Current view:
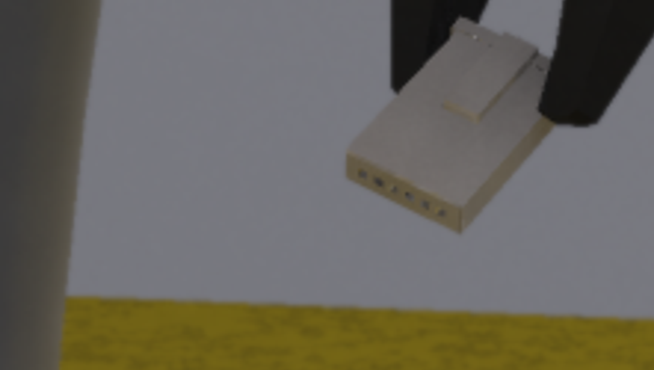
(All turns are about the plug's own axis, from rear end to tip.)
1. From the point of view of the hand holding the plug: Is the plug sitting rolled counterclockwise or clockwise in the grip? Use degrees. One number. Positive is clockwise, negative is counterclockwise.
-23
